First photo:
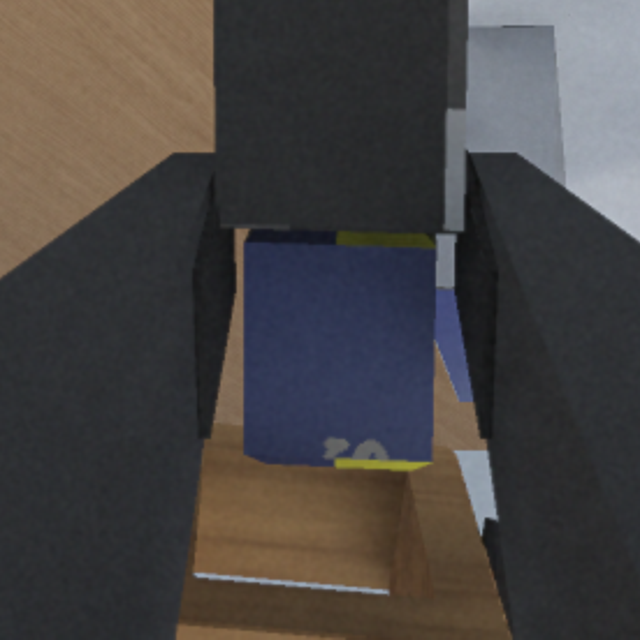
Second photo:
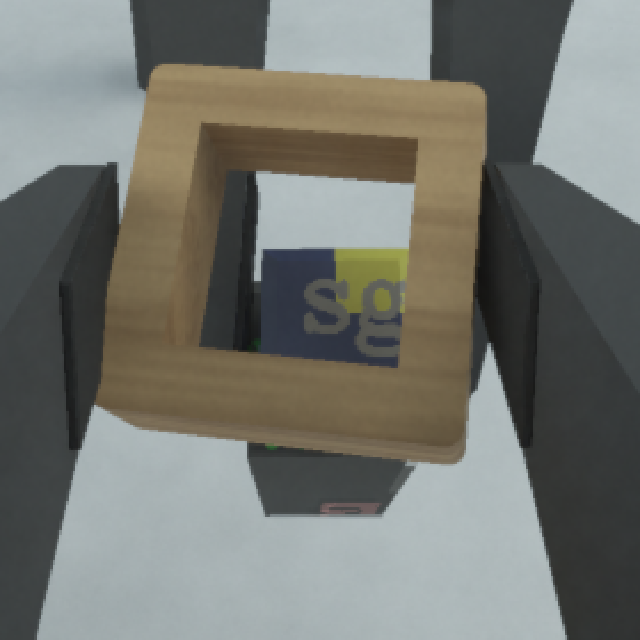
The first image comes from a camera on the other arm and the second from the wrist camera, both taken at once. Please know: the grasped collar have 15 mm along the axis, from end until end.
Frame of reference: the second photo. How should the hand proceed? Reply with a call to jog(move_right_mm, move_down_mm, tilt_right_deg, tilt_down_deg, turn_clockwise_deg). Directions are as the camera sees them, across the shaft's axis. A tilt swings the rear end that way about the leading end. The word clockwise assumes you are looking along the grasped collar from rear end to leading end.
jog(3.2, 3.2, 8, 0, -8)
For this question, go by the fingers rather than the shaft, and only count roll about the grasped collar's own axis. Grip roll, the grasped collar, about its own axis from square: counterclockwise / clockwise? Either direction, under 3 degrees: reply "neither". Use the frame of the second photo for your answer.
Clockwise
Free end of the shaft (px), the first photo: (343, 432)
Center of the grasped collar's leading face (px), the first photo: (310, 518)
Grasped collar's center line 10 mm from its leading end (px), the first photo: (297, 604)
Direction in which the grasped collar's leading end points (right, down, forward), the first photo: [0.14, -0.98, -0.14]
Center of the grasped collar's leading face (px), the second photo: (312, 276)
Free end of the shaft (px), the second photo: (339, 321)
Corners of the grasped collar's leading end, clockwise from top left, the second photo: (183, 113), (486, 135), (465, 467), (125, 427)
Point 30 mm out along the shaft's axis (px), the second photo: (348, 249)
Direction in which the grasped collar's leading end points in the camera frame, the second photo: [0.12, 0.45, 0.88]
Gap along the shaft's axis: 8.0 mm
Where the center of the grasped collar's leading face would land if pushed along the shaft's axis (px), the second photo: (312, 294)
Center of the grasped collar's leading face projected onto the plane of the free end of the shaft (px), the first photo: (311, 446)
